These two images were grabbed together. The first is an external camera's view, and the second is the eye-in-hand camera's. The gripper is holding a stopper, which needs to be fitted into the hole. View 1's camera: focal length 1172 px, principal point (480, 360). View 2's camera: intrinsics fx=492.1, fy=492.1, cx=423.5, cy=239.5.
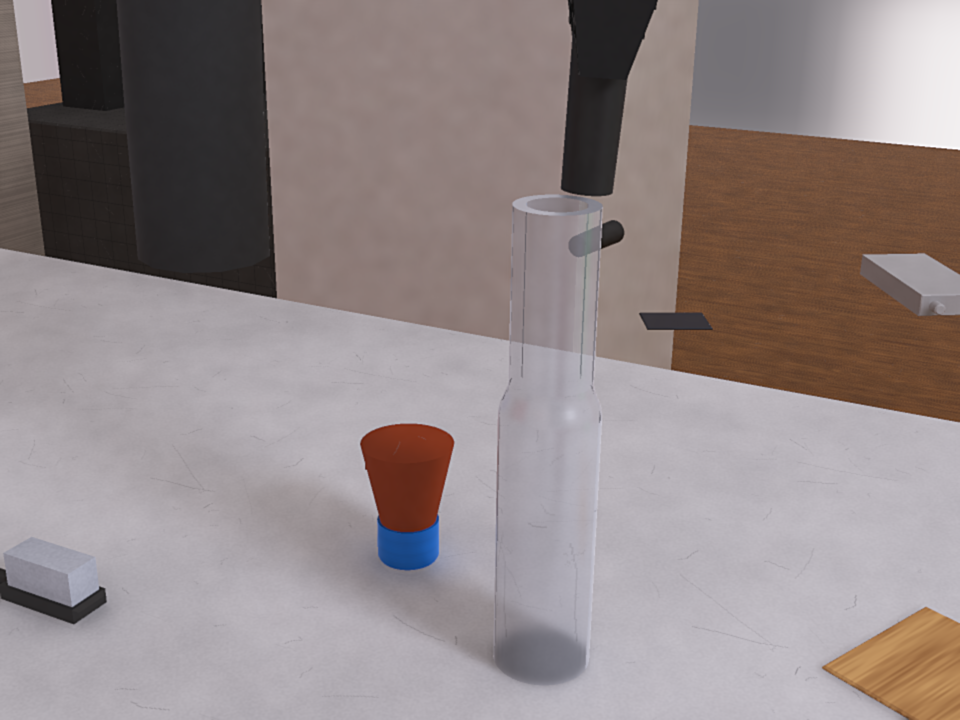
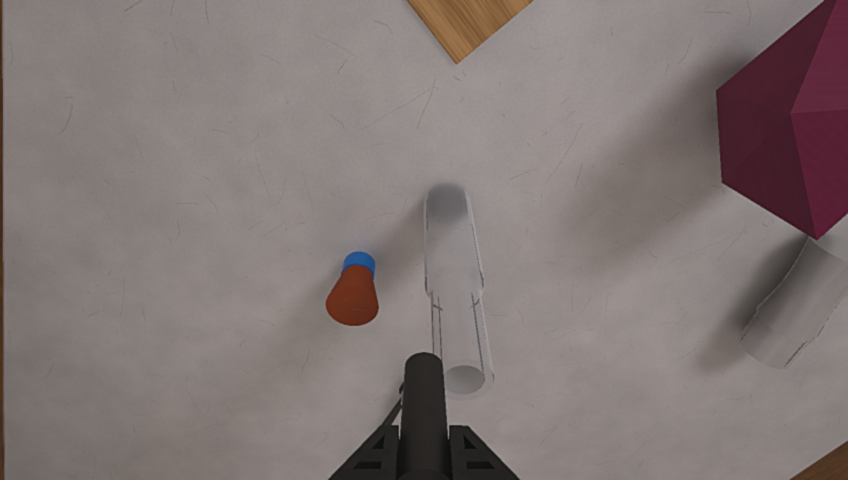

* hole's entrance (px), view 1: (557, 204)
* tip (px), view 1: (586, 190)
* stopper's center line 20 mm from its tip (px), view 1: (596, 92)
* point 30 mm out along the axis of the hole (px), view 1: (563, 49)
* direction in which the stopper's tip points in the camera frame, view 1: [-0.07, 0.93, 0.35]
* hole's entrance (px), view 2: (463, 380)
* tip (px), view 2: (423, 366)
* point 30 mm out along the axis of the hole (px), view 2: (472, 478)
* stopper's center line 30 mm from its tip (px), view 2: (423, 460)
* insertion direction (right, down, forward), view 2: [-0.01, -0.55, 0.84]
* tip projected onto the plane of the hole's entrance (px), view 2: (423, 365)
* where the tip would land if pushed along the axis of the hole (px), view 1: (586, 192)
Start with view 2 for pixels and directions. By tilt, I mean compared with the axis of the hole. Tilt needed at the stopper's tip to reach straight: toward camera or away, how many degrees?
Toward, 3°
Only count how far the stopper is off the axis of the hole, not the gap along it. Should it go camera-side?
No.
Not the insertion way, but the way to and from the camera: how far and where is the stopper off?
7 mm too close to the camera
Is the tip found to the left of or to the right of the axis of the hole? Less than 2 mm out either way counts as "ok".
left
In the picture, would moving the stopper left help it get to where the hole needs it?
No
